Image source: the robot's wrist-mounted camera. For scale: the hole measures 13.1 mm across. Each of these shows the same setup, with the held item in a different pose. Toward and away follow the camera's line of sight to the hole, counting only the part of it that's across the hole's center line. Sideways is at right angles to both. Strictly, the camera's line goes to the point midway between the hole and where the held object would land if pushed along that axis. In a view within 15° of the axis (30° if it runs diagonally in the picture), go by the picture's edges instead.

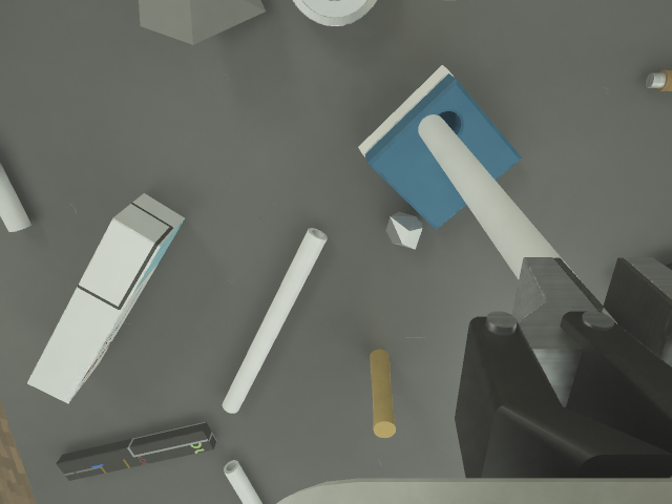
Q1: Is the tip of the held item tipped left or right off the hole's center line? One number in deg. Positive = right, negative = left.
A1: -4

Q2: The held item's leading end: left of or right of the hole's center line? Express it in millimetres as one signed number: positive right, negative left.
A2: -10.6

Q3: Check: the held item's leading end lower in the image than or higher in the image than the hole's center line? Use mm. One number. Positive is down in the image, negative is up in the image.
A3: -3.7
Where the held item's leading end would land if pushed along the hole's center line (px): [424, 118]

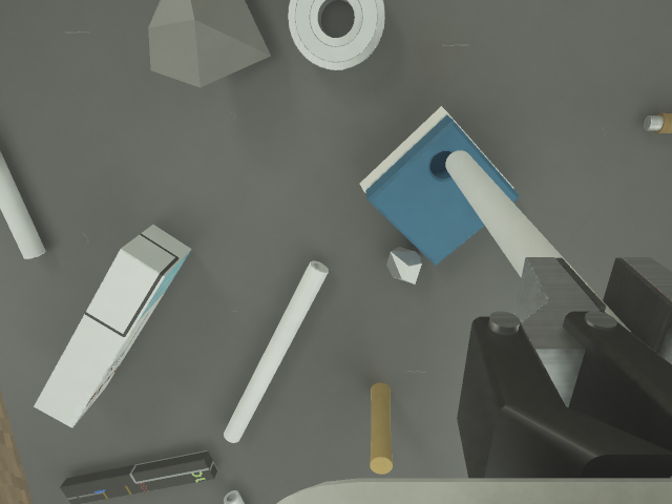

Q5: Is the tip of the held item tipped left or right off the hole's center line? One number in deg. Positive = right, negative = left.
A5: 0

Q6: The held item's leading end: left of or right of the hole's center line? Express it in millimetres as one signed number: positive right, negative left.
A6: 3.2

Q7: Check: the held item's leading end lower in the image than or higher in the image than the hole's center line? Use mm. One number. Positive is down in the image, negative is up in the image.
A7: -4.5
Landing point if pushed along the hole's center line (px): [452, 156]

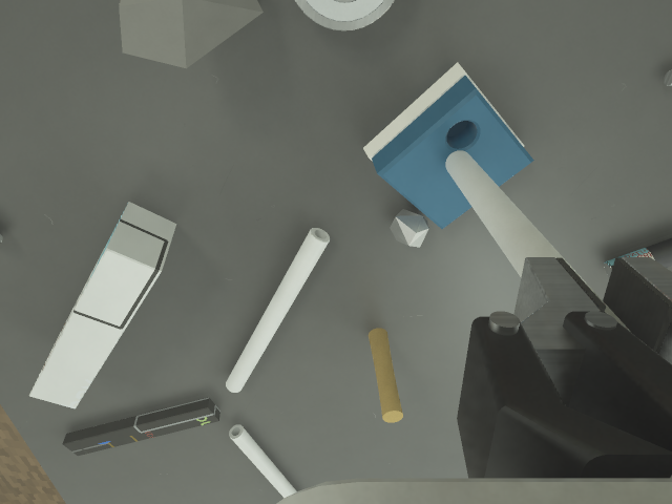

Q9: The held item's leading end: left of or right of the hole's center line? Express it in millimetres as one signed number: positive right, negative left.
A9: -7.2

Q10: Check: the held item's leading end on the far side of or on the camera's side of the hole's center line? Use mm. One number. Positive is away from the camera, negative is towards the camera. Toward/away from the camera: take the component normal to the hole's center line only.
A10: 8.9
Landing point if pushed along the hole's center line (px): [456, 160]

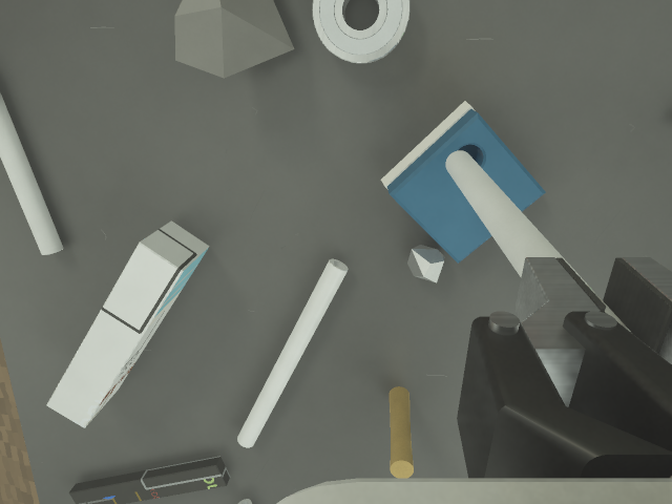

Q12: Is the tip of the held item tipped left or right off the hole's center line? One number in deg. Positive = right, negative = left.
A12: -1

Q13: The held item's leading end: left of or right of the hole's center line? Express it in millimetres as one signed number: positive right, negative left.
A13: -6.7

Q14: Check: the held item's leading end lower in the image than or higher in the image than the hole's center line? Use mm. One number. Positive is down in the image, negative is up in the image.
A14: -0.7
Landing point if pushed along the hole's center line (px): [454, 158]

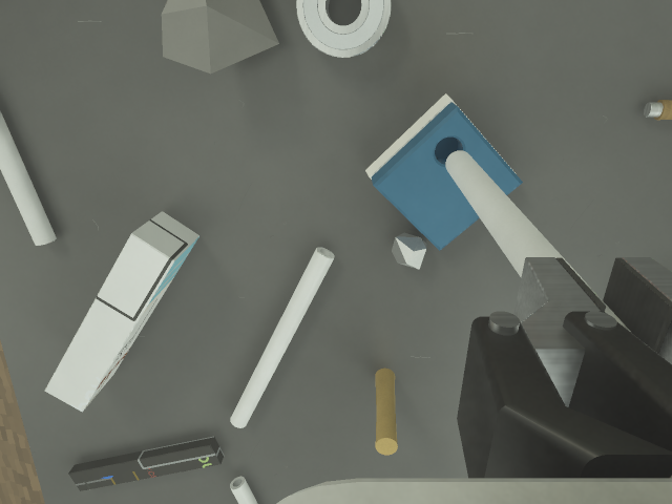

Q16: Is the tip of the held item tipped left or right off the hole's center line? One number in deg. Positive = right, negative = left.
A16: 0

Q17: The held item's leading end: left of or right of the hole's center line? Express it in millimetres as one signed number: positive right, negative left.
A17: 0.0

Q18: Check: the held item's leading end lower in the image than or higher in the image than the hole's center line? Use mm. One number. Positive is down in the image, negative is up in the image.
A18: 0.0
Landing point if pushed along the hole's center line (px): [449, 151]

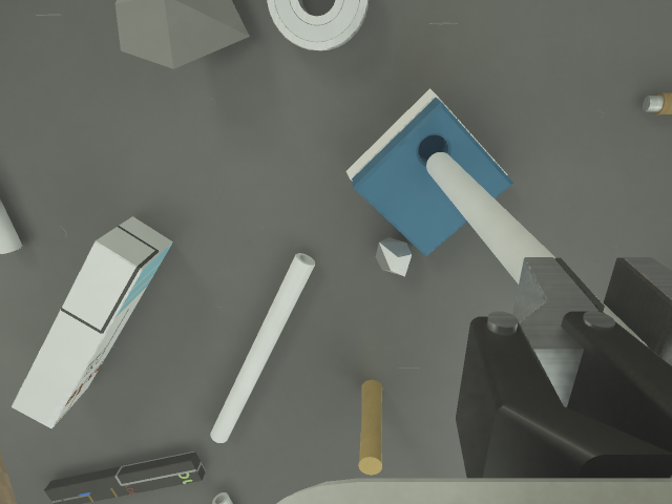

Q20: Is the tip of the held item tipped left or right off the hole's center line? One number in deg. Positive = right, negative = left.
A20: -4

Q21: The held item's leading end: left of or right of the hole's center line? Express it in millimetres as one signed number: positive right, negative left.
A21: 2.1

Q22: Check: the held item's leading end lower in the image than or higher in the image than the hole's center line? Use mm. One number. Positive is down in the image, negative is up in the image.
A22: 5.0
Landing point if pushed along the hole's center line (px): [437, 162]

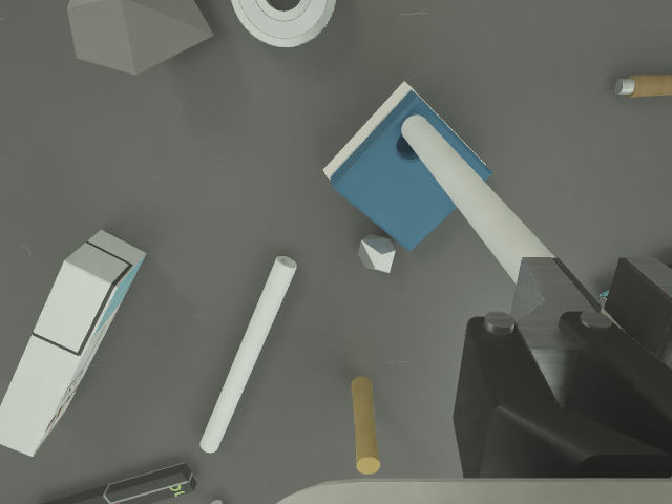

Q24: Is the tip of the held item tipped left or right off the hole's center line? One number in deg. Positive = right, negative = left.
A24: -4

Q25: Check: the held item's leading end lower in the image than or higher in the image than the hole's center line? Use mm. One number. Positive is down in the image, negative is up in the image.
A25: -7.9
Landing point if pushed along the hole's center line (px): [413, 126]
